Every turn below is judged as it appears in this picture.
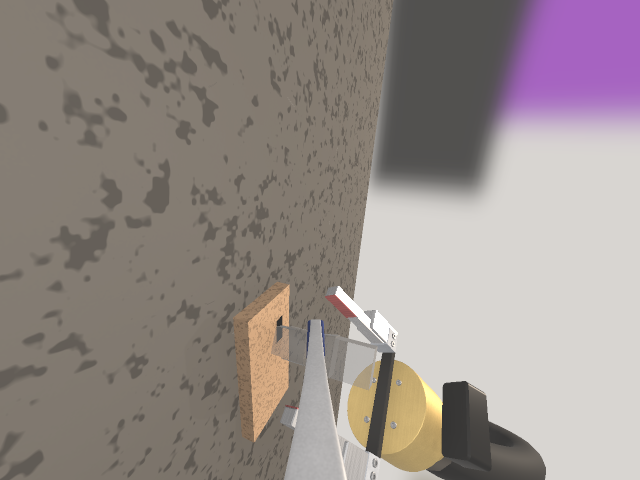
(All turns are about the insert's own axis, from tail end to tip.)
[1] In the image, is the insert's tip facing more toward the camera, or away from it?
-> away
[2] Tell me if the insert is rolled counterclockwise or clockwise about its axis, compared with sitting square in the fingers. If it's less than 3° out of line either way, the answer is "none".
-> clockwise
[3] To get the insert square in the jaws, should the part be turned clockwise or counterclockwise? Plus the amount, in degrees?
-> counterclockwise, 28°
